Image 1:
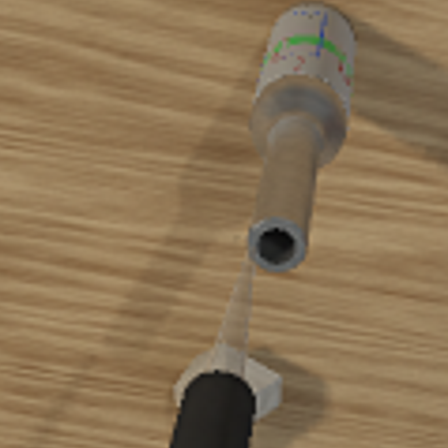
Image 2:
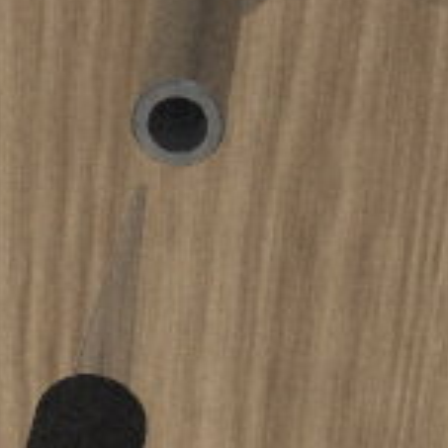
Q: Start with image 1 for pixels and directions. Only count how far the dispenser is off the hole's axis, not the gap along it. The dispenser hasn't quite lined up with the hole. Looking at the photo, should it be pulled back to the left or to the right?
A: It should be pulled back to the right.
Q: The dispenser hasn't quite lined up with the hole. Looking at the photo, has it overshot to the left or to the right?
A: It has overshot to the left.
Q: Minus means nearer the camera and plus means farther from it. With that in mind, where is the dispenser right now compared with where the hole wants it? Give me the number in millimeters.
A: -2 mm
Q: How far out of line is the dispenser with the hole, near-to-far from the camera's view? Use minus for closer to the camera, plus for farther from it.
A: -2 mm
